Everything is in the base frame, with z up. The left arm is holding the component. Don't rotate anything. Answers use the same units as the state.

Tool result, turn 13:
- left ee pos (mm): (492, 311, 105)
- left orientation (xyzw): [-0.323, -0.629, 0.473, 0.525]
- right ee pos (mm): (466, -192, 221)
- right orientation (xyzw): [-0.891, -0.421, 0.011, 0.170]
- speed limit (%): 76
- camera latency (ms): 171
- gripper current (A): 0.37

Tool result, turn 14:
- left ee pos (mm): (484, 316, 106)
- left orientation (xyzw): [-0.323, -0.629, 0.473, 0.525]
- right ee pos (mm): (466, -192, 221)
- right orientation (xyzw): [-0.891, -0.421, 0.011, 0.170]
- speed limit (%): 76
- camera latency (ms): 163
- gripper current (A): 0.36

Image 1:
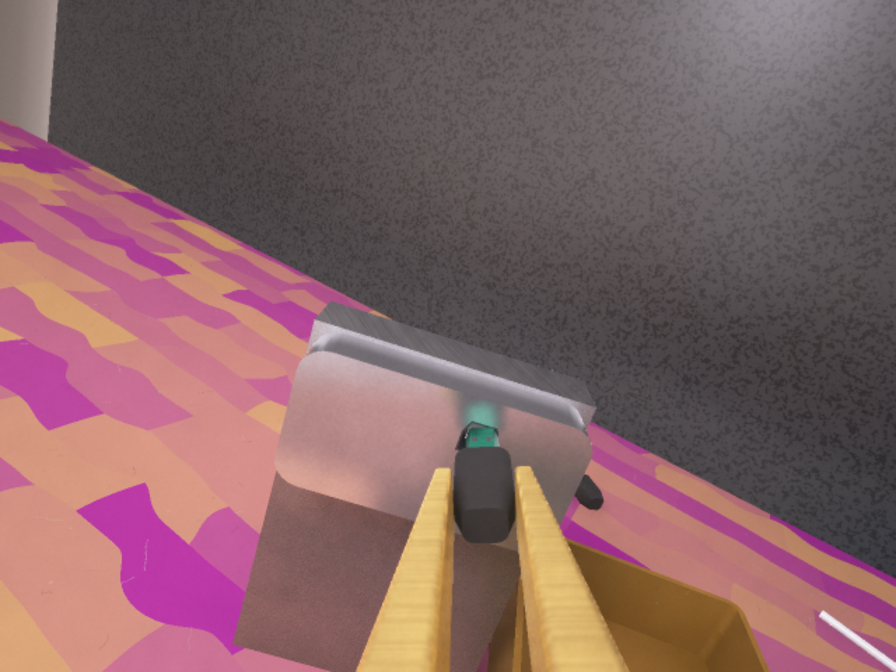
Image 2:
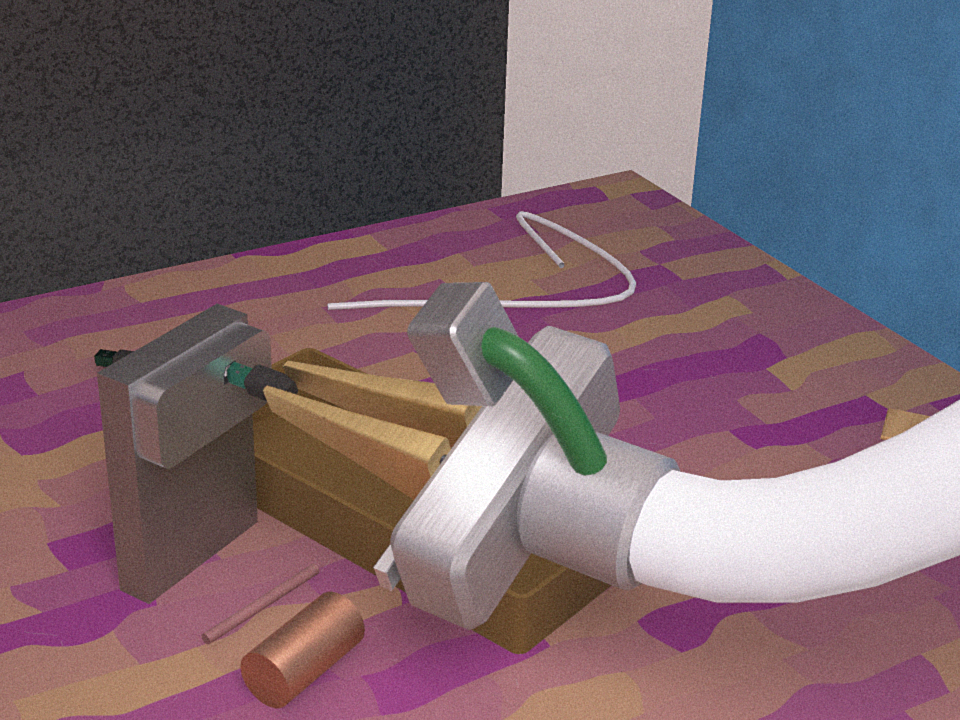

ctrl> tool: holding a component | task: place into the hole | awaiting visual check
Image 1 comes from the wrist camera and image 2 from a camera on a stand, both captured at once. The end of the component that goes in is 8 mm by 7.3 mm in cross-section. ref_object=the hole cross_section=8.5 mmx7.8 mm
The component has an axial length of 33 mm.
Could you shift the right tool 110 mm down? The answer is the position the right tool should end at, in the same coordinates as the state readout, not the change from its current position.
(466, -192, 111)
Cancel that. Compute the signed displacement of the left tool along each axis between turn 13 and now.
(-8, 5, 1)
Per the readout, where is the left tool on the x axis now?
484
